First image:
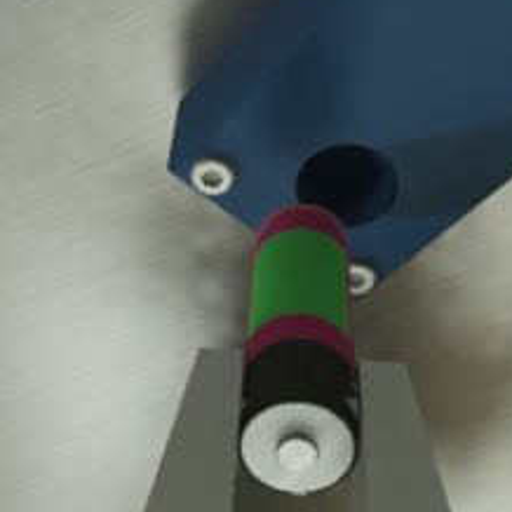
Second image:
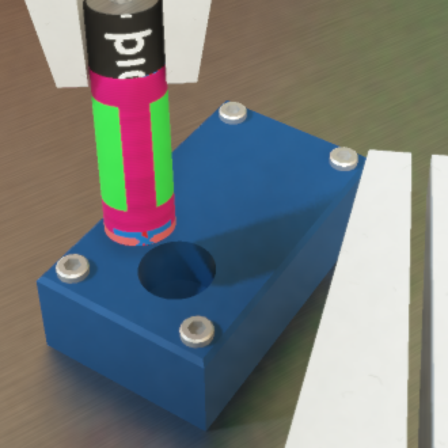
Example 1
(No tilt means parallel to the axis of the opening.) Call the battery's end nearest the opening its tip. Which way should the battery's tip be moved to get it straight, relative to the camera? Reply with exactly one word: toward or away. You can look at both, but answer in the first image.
toward
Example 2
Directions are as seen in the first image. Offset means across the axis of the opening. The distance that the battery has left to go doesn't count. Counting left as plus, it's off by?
7 mm
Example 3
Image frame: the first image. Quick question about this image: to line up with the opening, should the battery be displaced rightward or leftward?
It should be displaced rightward.
